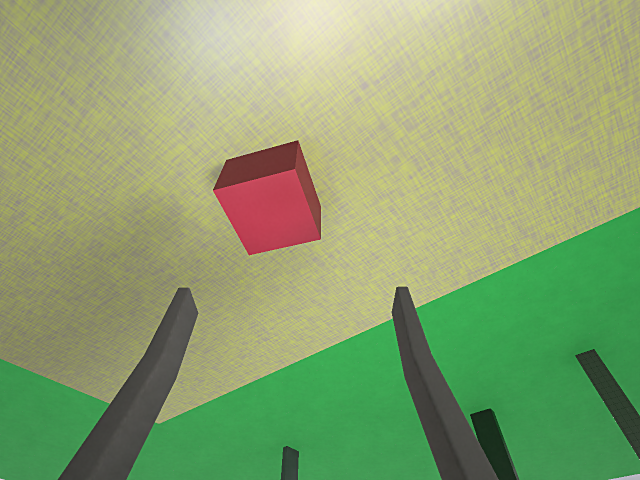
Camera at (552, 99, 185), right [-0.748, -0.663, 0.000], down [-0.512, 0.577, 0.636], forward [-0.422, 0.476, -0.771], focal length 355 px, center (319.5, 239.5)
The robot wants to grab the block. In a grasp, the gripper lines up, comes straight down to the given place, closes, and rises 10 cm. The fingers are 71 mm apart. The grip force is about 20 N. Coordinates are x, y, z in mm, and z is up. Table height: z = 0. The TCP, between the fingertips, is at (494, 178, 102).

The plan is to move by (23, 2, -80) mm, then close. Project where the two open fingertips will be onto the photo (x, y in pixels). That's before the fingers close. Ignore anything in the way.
(195, 161) and (335, 160)

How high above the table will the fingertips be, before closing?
22 mm

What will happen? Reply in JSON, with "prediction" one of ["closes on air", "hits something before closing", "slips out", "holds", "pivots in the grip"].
{"prediction": "slips out"}

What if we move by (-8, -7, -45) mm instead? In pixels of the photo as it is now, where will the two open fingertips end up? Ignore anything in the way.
(244, 226) and (401, 225)

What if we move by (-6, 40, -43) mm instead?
(189, 279) and (328, 279)

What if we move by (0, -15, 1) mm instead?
(216, 280) and (429, 279)

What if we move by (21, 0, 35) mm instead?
(82, 369) and (360, 368)
